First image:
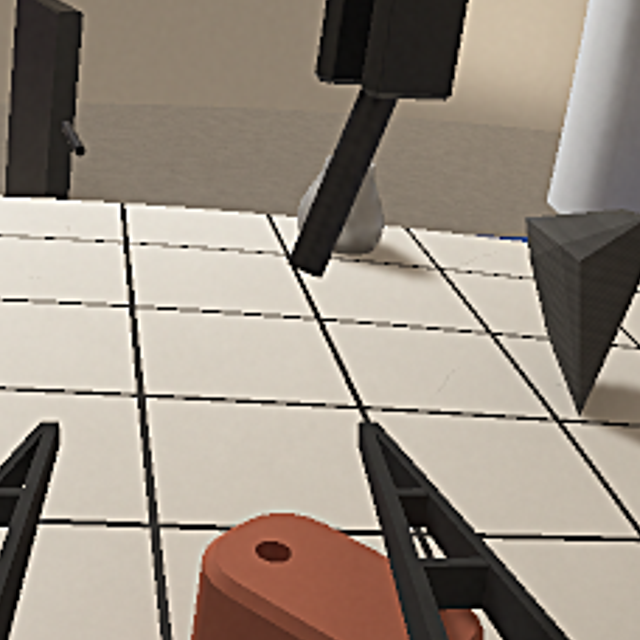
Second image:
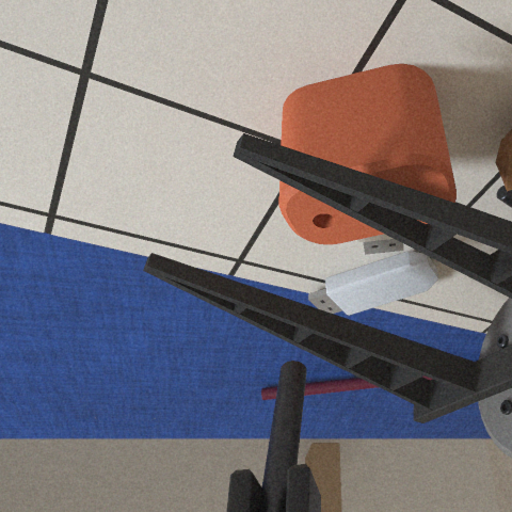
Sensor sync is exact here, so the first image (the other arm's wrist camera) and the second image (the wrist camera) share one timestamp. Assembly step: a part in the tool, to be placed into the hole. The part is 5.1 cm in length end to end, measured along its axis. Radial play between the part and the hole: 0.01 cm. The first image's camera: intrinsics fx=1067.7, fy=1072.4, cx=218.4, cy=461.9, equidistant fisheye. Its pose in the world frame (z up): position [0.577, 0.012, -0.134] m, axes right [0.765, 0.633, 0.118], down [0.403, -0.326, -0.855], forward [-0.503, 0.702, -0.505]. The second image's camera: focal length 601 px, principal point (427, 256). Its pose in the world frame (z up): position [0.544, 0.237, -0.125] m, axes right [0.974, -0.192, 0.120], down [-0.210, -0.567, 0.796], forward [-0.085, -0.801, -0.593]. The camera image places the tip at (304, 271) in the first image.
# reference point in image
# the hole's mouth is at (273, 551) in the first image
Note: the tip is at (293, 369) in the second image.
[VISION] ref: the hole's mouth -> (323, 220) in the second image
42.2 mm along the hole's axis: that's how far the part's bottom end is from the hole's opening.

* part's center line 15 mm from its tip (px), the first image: (346, 171)
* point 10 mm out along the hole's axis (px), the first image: (283, 496)
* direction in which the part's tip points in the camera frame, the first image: [-0.38, 0.89, 0.25]
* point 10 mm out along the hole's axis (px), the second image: (324, 252)
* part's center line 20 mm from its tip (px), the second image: (283, 446)
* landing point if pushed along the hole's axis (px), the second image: (295, 214)
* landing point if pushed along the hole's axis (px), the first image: (262, 524)
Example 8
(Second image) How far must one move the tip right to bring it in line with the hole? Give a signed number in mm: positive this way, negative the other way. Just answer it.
+6.9
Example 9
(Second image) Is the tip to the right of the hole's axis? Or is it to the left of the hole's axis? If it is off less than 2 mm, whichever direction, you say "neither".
left
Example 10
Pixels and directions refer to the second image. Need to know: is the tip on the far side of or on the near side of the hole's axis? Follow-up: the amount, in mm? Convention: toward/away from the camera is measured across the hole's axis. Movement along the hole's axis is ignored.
2.4 mm to the near side
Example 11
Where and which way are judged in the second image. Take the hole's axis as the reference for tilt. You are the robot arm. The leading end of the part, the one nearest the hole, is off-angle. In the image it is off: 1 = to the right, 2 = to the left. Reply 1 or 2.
1
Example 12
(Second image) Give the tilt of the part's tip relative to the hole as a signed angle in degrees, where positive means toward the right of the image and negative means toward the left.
+3.9°
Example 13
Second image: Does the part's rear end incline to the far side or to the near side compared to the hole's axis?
near side
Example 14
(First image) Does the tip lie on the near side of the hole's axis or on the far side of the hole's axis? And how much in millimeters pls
6.9 mm to the far side
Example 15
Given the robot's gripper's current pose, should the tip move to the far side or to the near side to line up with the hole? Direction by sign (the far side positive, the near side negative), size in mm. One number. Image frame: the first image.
-6.9
